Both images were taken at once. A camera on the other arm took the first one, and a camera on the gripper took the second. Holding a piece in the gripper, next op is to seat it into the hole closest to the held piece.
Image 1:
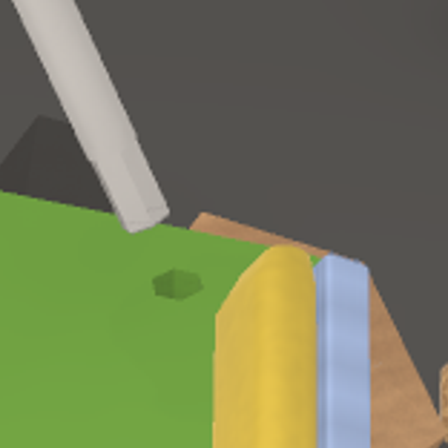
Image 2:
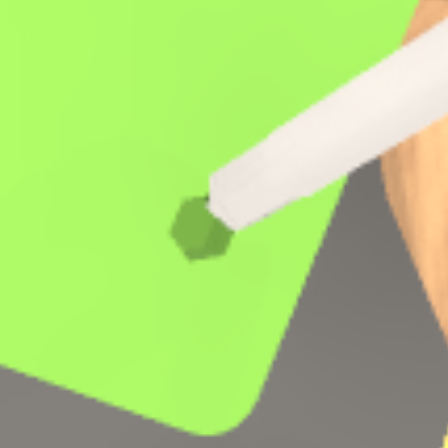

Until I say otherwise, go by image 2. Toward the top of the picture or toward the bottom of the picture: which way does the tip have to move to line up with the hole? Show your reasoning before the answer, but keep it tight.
Tip at (233, 199), hole at (203, 227)
Gap along the axis ≈ 9.1 mm
Pushed straight in, it lands at (206, 192)
Its miss has a component of 34.5 px toward the top of the picture
Scale that way ≈ 10.99 px/mm
Offset = 34.5 / 10.99 = 3.1 mm
Answer: Down

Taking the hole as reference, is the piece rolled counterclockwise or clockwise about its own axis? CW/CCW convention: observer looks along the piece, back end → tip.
Counterclockwise

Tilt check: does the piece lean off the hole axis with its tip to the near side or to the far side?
Near side

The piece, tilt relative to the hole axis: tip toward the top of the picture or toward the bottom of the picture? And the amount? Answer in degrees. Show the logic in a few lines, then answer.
Tip at (233, 199)
20 mm back along its center line: (358, 122)
If it were straight, that would be at (305, 218)
The difference has a component of 108.7 px toward the top of the picture
At about 12.71 px/mm, that's 108.7 / 12.71 = 8.6 mm
Its back end leans asin(8.6 / 20) = 25° that way, so its tip points toward the bottom of the picture
Answer: 25 degrees down
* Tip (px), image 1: (147, 222)
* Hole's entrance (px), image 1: (177, 284)
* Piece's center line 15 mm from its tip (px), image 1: (94, 109)
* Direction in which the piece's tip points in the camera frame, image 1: [0.38, 0.83, 0.40]
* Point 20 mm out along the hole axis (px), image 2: (268, 248)
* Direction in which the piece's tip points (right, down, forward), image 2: [-0.61, 0.42, 0.67]
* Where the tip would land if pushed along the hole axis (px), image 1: (150, 284)
